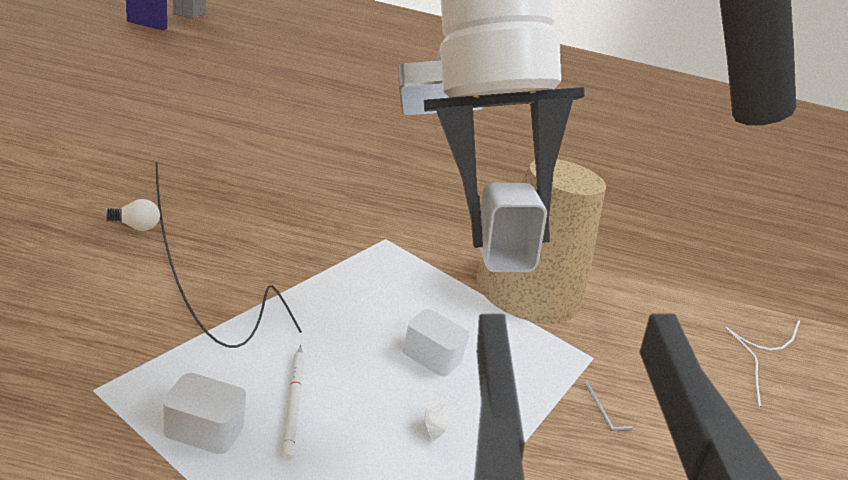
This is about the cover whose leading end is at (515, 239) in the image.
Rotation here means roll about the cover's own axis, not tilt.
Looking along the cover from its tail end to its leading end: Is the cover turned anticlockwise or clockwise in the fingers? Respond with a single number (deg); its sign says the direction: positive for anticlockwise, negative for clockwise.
7
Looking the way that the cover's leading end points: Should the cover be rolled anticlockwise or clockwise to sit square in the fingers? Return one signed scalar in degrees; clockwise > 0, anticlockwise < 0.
7
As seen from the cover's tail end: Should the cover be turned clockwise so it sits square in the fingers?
Yes
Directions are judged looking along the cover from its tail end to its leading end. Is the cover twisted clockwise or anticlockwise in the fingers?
Anticlockwise
